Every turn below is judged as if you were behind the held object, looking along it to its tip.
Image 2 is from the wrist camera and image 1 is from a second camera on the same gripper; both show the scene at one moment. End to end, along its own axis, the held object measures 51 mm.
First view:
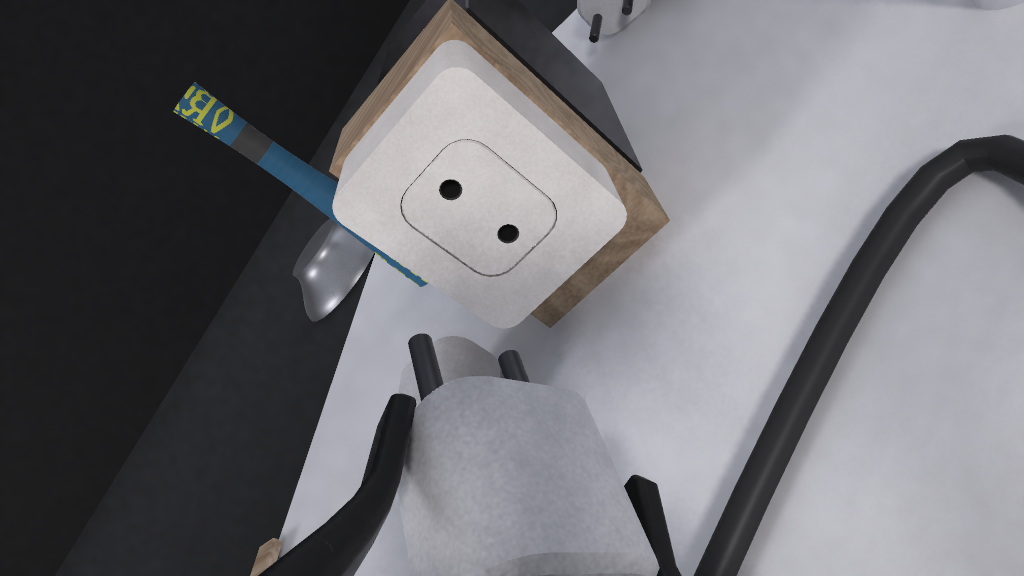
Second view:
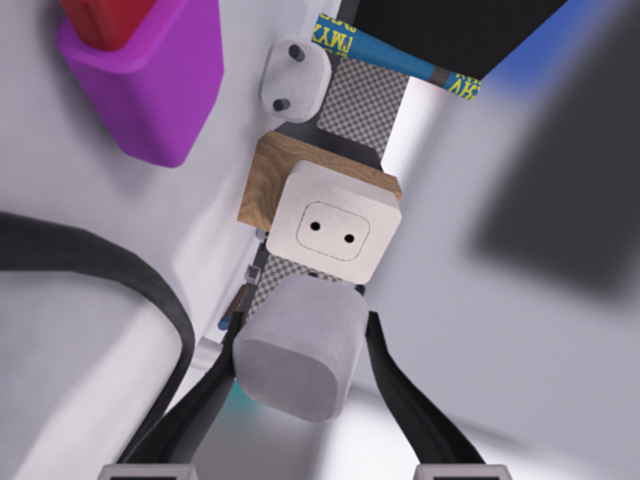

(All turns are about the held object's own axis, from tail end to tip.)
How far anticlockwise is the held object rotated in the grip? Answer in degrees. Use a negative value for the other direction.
-4

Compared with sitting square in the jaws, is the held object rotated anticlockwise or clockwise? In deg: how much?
clockwise, 4 degrees
